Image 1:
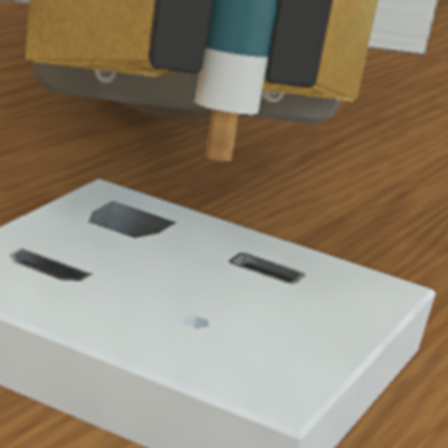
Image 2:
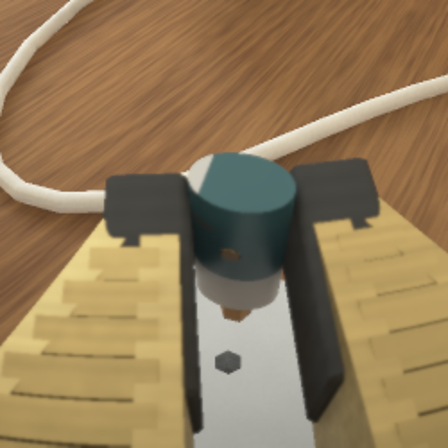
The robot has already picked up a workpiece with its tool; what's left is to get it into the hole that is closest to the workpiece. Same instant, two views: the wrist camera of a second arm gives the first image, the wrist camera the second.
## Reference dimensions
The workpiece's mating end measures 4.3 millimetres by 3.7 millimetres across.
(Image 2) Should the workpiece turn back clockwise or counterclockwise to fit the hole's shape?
clockwise
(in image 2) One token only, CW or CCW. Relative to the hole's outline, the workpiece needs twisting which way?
CW
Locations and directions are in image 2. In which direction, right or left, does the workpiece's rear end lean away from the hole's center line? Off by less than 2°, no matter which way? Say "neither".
neither
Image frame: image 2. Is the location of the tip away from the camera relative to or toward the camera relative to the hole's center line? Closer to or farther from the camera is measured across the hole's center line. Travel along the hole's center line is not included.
Toward
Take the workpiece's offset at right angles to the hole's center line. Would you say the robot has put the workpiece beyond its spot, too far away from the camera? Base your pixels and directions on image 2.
No
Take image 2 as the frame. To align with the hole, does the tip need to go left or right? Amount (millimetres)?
Left, 1 mm
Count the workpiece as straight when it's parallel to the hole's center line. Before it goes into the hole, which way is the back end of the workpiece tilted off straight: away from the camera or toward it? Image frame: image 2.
The back end is tilted 7° toward the camera.
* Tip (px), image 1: [218, 158]
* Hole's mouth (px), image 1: [196, 321]
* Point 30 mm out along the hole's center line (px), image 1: [224, 148]
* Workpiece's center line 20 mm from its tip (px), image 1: [239, 22]
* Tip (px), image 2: [235, 309]
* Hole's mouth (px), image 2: [228, 362]
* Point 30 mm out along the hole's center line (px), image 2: [232, 270]
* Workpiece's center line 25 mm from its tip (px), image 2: [240, 210]
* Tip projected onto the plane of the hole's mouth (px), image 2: [231, 384]
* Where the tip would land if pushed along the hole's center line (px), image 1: [193, 309]
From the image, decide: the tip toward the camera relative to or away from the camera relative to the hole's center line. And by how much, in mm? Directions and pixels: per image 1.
Away, 4 mm
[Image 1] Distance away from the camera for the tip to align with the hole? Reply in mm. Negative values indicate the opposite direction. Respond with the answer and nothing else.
-4
